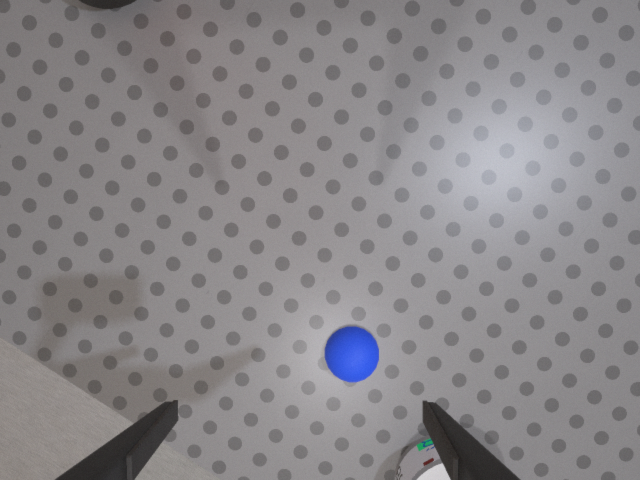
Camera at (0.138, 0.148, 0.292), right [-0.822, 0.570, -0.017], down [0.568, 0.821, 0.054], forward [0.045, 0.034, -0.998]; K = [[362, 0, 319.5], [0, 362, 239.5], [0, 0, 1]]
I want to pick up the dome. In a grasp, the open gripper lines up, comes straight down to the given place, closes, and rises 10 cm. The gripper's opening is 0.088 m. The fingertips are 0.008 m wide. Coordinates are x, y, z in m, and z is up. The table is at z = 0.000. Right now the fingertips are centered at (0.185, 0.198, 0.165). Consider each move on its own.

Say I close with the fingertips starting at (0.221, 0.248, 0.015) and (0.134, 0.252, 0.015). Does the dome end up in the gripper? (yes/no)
no

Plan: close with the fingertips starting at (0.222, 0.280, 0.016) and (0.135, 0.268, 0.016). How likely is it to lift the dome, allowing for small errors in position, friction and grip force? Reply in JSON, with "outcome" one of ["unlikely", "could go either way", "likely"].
{"outcome": "unlikely"}
